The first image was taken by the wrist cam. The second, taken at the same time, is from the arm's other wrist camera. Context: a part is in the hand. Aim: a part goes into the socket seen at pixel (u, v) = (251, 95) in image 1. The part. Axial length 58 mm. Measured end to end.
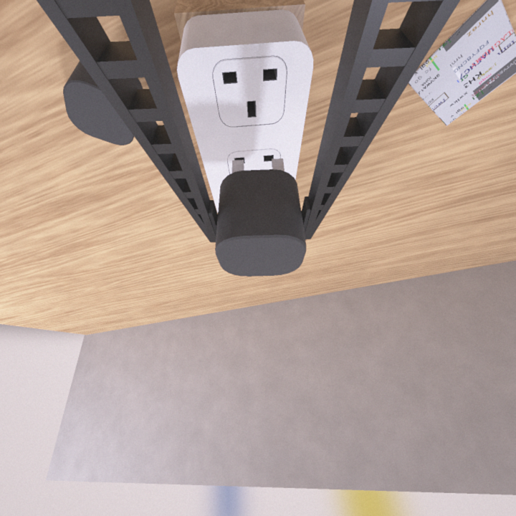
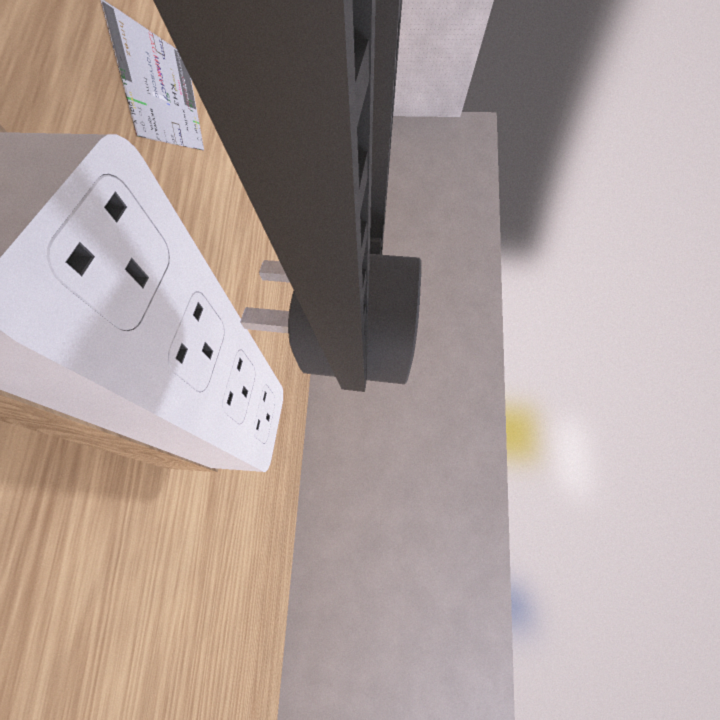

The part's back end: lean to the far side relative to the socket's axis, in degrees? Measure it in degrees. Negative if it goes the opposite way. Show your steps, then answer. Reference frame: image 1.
Tip at [258, 175]
50 mm back along its center line: [260, 246]
If it were straight, that would be at [266, 246]
The difference has a component of 0.7 px to the near side
At about 1.02 px/mm, that's 0.7 / 1.02 = 0.7 mm
Its back end leans asin(0.7 / 50) = 1° that way, so its tip points to the far side
Final answer: -1
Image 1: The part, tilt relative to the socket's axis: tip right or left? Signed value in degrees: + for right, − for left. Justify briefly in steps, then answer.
Tip at [258, 175]
50 mm back along its center line: [260, 246]
If it were straight, that would be at [266, 246]
The difference has a component of 6.1 px left
At about 2.01 px/mm, that's 6.1 / 2.01 = 3.0 mm
Its back end leans asin(3.0 / 50) = 3° that way, so its tip points right
Final answer: 3
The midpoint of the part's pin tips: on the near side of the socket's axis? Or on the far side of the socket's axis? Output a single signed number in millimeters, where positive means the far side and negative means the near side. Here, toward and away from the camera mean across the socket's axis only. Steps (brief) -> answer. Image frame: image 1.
Image 1: tip at [258, 175], socket at [251, 95]
Image 2: tip at [261, 309], socket at [122, 256]
Let g be the gap along the axis, d the offset away from image 1's camera, and s the offset to the right in image 1
s ≈ -1.5 mm
In image 1 it looks 38.9 mm out along the axis: 0.44 g + 0.9 d + 0.01 s = 38.9
In image 2 it looks 40.3 mm out along the axis: 0.77 g + 0.49 d + 0.41 s = 40.3
Solving: g = 37.2 mm, d = 25.1 mm
Final answer: 25.1
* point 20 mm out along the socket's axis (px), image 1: [253, 115]
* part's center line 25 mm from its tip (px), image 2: [325, 315]
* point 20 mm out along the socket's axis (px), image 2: [183, 259]
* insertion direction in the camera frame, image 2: [-1.00, -0.05, 0.05]
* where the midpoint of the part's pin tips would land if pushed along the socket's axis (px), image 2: [166, 304]
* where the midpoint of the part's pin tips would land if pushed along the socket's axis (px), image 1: [253, 136]
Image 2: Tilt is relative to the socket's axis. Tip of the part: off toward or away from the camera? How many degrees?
Away, 3°
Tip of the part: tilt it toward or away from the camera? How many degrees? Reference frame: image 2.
Toward, 3°
